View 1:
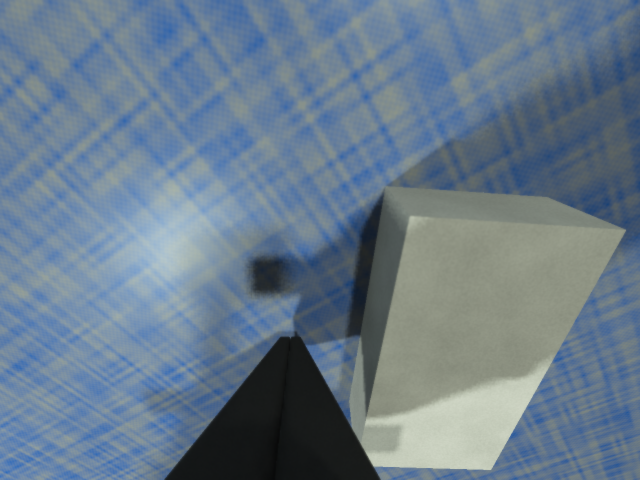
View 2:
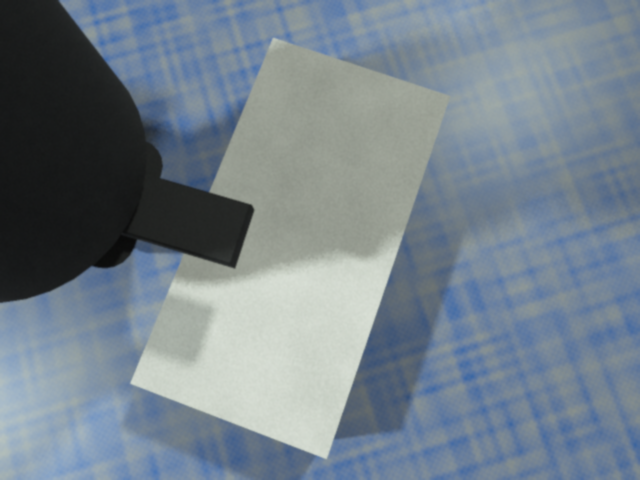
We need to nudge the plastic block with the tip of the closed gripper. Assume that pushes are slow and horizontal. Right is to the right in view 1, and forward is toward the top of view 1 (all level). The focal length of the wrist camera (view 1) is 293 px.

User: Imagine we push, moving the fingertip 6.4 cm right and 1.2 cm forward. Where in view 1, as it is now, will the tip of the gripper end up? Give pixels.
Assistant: (444, 327)

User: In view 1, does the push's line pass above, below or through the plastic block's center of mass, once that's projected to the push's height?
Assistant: Through it

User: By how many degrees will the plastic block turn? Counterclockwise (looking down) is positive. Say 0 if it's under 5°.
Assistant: 0
